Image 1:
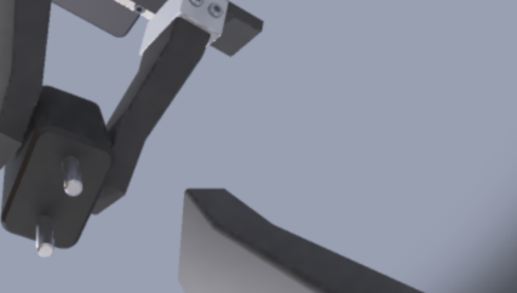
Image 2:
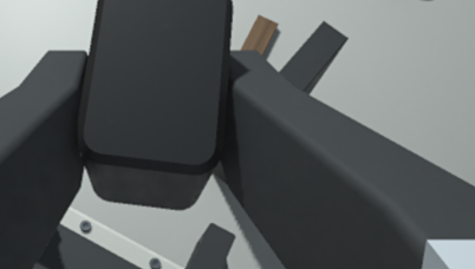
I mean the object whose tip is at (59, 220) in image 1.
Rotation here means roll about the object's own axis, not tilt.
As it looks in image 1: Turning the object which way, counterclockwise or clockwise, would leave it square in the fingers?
clockwise

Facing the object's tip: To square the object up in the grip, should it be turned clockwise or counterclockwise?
clockwise

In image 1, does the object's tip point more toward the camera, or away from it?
toward
